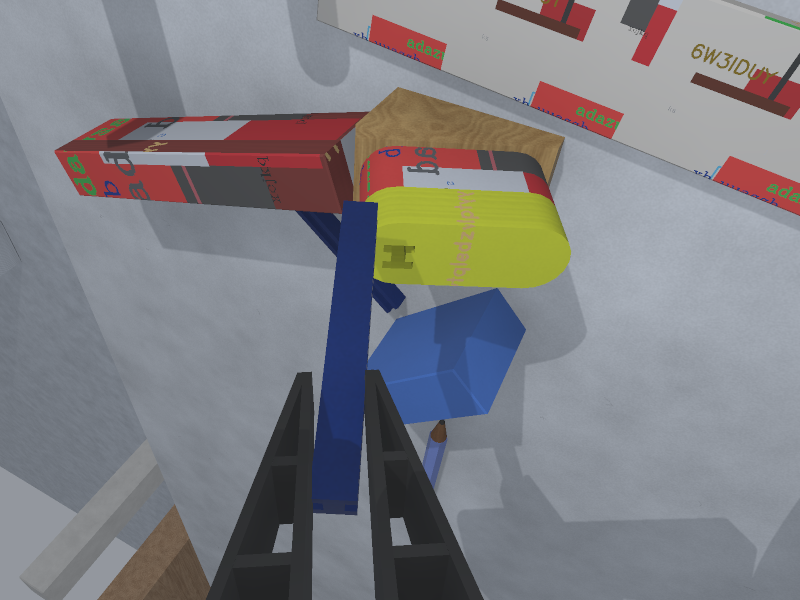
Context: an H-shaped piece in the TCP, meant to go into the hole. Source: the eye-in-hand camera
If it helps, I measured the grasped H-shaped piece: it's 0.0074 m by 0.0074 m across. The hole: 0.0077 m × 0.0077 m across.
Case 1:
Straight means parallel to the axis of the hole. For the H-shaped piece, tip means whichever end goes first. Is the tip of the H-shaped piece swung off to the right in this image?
Yes.
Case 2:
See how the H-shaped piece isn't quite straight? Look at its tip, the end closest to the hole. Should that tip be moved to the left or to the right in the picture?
Left
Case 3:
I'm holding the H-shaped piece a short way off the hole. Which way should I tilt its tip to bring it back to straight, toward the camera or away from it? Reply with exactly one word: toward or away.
away
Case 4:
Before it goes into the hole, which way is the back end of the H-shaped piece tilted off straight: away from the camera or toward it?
The back end is tilted 8° away from the camera.
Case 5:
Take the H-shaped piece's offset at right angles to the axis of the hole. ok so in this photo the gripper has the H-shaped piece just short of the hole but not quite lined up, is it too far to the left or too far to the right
too far to the left
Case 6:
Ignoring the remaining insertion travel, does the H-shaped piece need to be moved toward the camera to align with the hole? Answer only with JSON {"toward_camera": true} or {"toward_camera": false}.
{"toward_camera": false}
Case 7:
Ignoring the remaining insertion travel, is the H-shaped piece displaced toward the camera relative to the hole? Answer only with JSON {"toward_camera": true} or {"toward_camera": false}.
{"toward_camera": true}
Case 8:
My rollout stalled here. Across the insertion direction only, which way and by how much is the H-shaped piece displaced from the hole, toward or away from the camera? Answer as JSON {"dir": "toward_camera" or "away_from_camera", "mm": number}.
{"dir": "toward_camera", "mm": 19.1}
